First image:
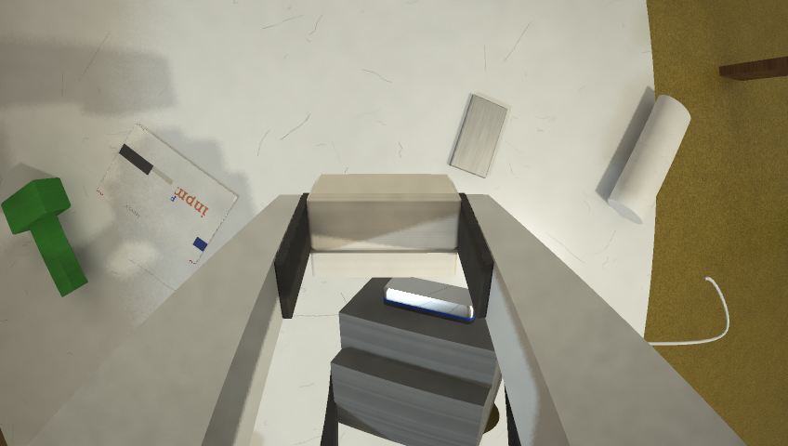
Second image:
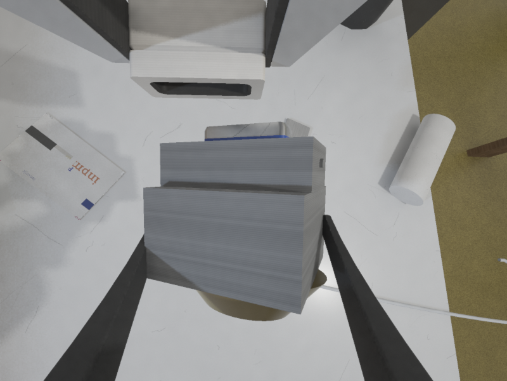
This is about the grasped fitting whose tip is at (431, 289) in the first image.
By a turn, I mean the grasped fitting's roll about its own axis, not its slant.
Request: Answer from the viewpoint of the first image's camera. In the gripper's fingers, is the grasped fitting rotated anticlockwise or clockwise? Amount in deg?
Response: Clockwise, 25°
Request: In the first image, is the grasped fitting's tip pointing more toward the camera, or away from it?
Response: Toward
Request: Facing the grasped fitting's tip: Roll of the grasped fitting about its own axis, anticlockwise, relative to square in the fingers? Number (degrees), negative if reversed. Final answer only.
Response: -25
